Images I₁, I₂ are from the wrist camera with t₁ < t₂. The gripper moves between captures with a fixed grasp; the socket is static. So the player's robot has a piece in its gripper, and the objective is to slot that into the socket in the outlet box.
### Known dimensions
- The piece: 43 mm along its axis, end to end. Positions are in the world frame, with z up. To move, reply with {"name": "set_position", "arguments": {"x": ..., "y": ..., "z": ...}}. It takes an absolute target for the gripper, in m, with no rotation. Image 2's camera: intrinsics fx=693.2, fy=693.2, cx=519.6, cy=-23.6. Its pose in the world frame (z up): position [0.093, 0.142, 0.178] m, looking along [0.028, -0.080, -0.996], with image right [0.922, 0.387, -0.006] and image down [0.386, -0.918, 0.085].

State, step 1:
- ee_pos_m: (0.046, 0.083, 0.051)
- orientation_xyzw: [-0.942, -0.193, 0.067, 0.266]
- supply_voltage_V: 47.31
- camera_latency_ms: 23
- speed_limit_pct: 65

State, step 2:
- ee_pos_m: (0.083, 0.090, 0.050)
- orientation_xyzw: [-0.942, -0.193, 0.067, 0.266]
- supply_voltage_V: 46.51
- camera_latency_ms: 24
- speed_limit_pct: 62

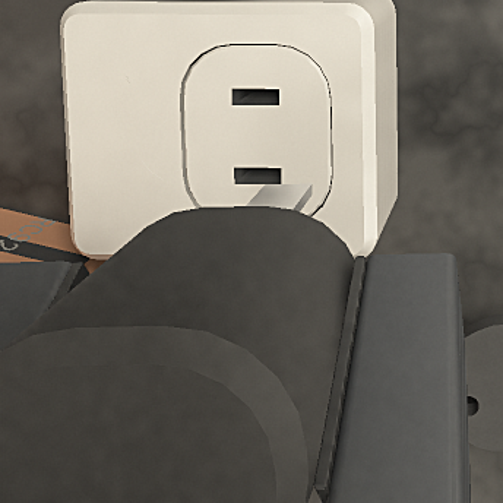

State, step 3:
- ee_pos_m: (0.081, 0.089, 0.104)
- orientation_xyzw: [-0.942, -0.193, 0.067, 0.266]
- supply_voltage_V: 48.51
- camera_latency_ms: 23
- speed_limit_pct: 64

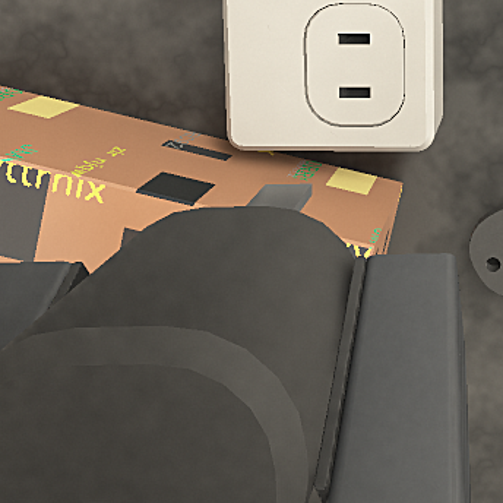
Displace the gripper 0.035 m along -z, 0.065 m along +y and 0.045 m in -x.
{"name": "set_position", "arguments": {"x": 0.036, "y": 0.154, "z": 0.069}}
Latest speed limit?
64%
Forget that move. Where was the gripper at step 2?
(0.083, 0.090, 0.050)
